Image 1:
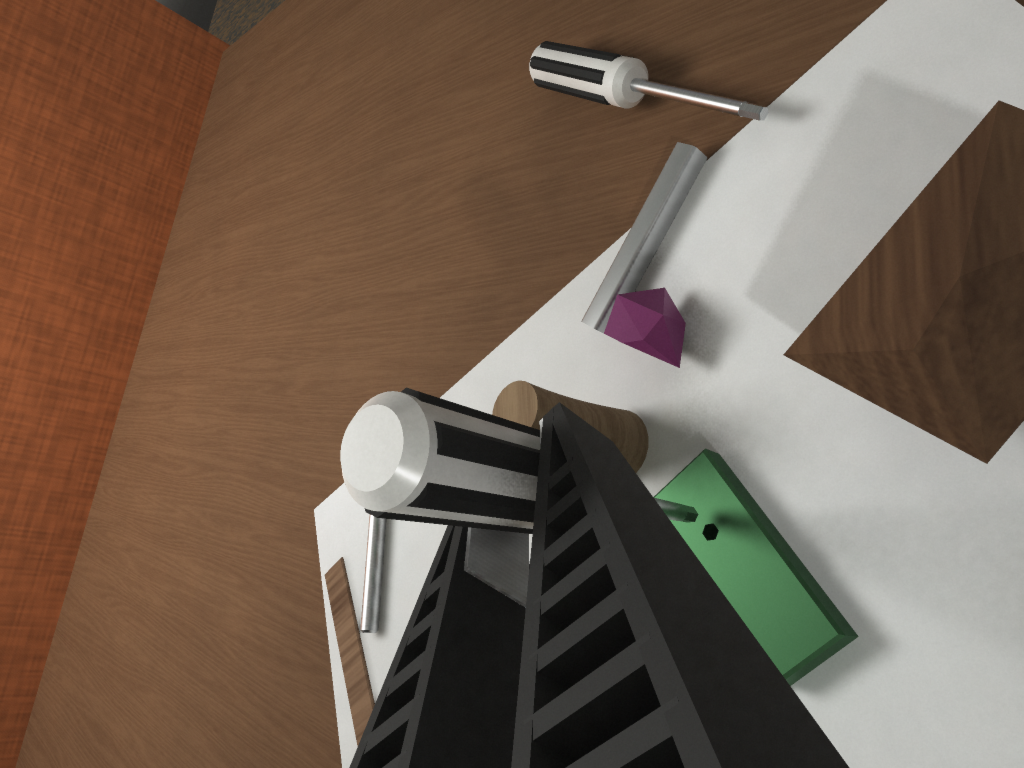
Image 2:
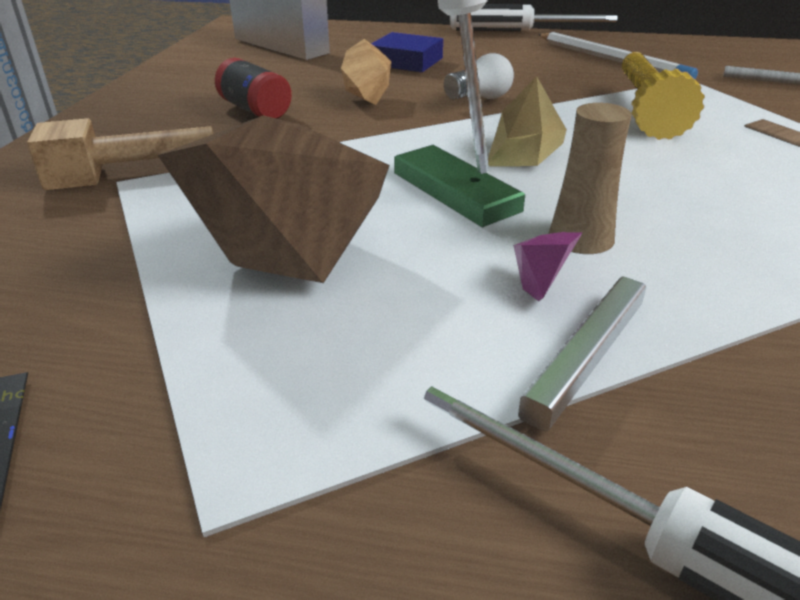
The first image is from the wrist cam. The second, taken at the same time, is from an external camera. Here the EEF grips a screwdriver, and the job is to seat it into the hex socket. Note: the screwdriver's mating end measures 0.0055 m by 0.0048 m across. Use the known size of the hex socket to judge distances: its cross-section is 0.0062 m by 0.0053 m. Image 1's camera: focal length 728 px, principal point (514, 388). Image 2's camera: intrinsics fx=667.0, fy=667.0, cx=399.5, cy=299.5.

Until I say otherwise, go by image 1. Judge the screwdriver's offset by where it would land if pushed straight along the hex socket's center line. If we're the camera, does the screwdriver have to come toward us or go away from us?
toward us
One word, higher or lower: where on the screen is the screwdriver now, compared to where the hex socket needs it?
higher
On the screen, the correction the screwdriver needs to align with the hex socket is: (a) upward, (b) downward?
(b) downward
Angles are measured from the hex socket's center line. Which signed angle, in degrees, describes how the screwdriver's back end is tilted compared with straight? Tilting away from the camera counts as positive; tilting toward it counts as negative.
-11°
